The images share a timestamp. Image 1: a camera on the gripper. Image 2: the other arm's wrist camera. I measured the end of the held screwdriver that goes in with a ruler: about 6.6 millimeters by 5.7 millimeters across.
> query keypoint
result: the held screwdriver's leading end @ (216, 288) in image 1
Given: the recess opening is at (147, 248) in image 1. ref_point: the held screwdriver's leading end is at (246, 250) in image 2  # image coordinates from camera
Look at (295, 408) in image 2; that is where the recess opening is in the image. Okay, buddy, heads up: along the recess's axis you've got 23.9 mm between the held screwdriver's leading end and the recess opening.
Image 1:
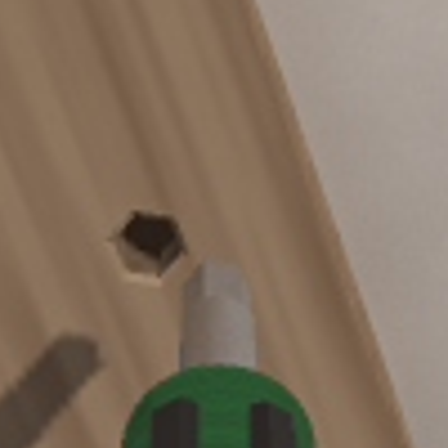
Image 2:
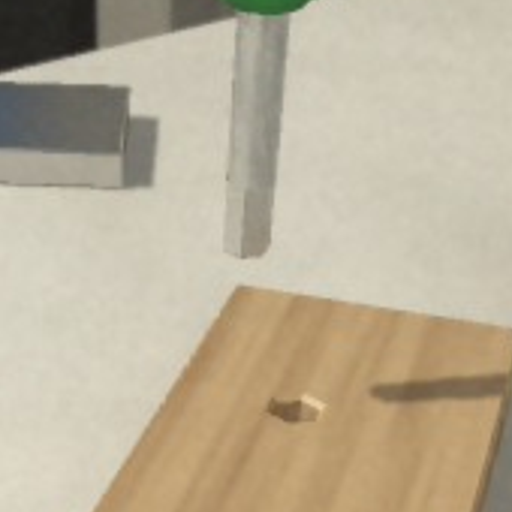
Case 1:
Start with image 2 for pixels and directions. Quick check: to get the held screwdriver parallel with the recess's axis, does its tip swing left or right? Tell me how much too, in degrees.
0.0 deg
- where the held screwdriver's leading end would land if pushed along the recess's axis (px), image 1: (215, 205)
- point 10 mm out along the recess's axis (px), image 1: (145, 283)
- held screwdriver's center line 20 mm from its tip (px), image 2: (256, 105)
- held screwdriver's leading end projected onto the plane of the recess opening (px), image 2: (234, 404)
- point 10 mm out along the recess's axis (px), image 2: (302, 345)
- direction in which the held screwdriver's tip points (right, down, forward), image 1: [0.01, -0.44, 0.90]
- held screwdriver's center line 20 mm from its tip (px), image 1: (217, 374)
